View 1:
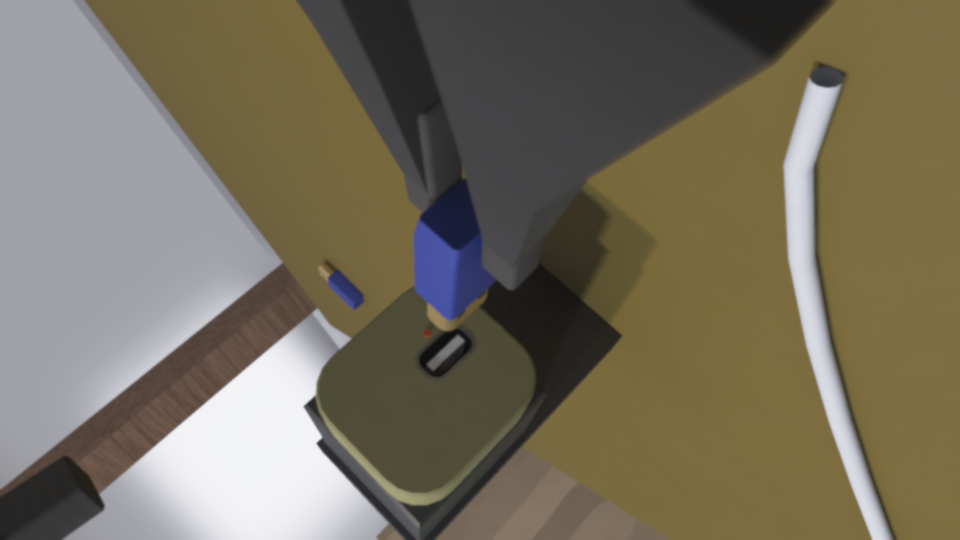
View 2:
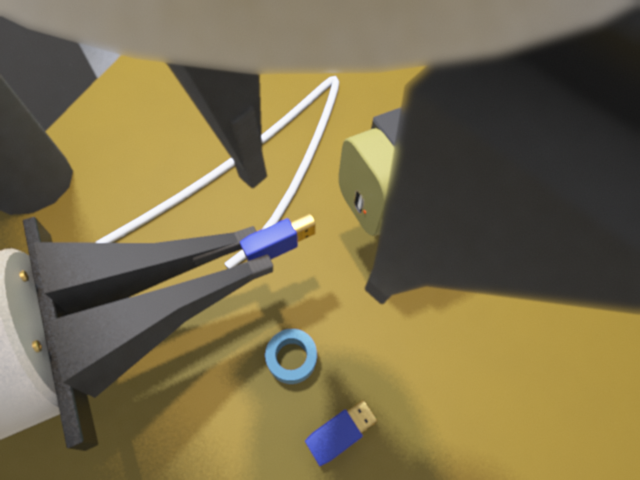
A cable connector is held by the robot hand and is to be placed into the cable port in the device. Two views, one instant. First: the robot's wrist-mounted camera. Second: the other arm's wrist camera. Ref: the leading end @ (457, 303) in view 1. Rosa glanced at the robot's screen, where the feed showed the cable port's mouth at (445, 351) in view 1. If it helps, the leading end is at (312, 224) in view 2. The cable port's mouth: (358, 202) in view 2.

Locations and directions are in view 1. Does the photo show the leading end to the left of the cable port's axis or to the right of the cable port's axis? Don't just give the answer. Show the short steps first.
Leading end at (457, 303), cable port at (445, 351)
Gap along the axis ≈ 29.4 mm
Pushed straight in, it lands at (452, 345)
Its miss has a component of 5.9 px to the right
Scale that way ≈ 3.81 px/mm
Offset = 5.9 / 3.81 = 1.5 mm
So: right
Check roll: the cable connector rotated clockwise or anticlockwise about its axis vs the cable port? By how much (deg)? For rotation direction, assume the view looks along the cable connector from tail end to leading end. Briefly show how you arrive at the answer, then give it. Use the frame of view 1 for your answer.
Across its leading end, its midline runs from (444, 292) to (470, 315)
Matched to the cable port, that would run from (444, 292) to (470, 315)
So it's rolled about 0°
So: 0 degrees
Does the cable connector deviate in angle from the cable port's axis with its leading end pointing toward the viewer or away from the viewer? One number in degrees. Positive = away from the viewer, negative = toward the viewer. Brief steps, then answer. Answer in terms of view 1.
Leading end at (457, 303)
30 mm back along its center line: (464, 238)
If it were straight, that would be at (464, 243)
The difference has a component of 5.1 px away from the viewer
At about 4.72 px/mm, that's 5.1 / 4.72 = 1.1 mm
Its tail end leans asin(1.1 / 30) = 2° that way, so its leading end points toward the viewer
So: -2
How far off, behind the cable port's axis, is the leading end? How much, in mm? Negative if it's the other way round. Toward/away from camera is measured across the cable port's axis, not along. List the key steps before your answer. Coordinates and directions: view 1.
View 1: leading end at (457, 303), cable port at (445, 351)
View 2: leading end at (312, 224), cable port at (358, 202)
Let g be the gap along the axis, d the offset away from view 1's camera, and s the offset to the right in view 1
s ≈ 1.6 mm
In view 1 it looks 11.0 mm out along the axis: 0.31 g + 0.95 d - 0.01 s = 11.0
In view 2 it looks 28.1 mm out along the axis: 0.93 g + 0.14 d + 0.34 s = 28.1
Solving: g = 29.3 mm, d = 2.0 mm
So: +2.0
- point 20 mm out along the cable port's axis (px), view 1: (448, 325)
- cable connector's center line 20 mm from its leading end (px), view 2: (280, 238)
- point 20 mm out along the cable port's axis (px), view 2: (327, 215)
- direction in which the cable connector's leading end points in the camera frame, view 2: [0.88, -0.42, 0.22]
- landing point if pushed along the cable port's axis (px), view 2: (358, 205)
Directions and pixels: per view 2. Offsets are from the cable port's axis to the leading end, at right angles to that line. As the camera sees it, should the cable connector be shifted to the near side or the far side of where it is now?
the near side
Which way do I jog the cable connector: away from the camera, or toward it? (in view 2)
toward
